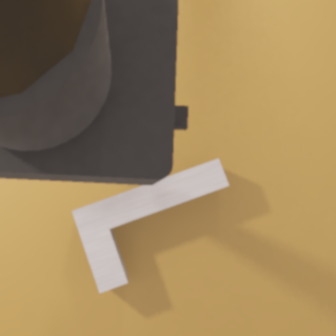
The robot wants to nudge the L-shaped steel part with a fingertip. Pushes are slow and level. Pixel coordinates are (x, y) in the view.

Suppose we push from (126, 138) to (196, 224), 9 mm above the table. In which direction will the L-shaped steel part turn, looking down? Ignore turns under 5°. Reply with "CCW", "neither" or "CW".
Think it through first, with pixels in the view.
In the view, it goes mostly down.
The center of mass is at (138, 213).
The push's line passes right of the center of mass.
Pushing down, right of the center of mass, turns it clockwise.
Answer: CW
